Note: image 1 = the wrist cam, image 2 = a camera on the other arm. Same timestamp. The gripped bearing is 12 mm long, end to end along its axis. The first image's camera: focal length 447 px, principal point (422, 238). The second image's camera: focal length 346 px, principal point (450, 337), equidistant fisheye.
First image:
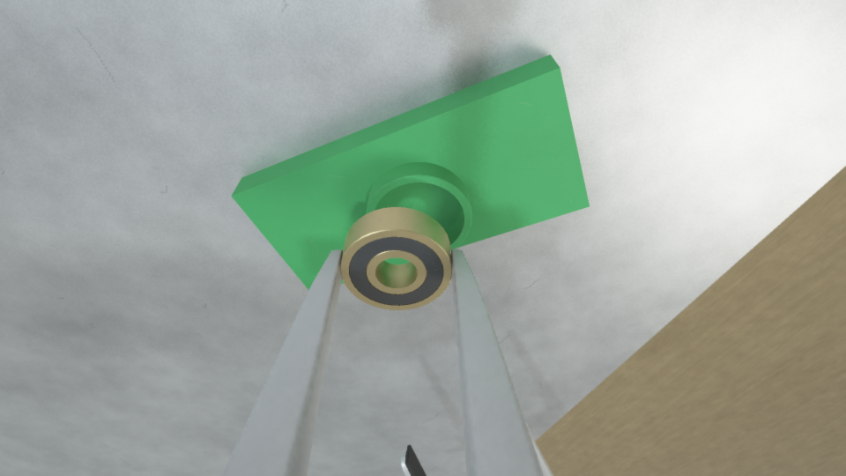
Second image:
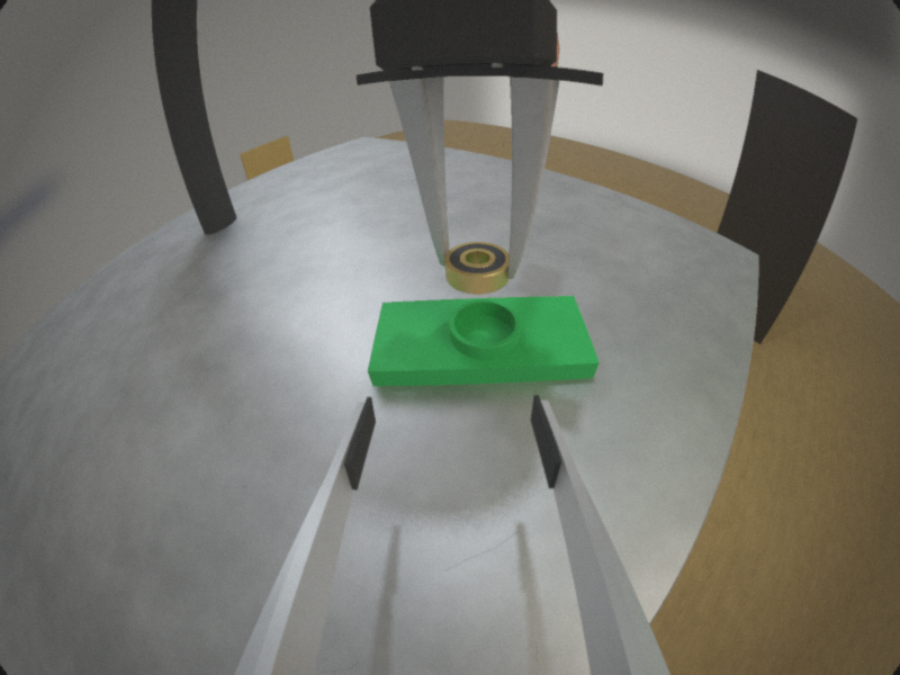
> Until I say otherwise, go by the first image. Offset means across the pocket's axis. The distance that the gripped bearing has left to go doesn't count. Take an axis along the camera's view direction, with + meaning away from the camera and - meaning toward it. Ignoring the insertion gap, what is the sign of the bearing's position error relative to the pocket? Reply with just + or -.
-
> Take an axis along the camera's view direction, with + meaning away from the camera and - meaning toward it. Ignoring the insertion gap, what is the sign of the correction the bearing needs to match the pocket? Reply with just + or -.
+
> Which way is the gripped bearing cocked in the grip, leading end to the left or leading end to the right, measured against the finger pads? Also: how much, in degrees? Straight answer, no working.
0°
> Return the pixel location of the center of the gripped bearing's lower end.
(397, 250)
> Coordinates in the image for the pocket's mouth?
(419, 221)
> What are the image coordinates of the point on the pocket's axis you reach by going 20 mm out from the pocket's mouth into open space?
(419, 252)
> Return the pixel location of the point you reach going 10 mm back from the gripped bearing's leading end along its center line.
(396, 268)
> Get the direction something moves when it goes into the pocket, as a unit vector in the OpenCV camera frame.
[-0.01, -0.63, 0.77]
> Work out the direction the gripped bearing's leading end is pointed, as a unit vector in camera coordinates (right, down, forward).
[-0.01, -0.63, 0.77]
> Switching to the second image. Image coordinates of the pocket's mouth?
(484, 321)
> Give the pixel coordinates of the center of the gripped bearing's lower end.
(477, 274)
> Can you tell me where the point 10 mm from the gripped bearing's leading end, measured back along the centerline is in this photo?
(477, 260)
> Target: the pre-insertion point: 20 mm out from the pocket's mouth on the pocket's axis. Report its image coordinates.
(485, 296)
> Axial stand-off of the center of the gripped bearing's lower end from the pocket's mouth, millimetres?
28 mm
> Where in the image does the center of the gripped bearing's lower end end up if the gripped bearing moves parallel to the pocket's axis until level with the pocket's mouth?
(477, 310)
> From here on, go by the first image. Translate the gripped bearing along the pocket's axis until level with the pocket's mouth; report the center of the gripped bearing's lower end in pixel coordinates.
(400, 205)
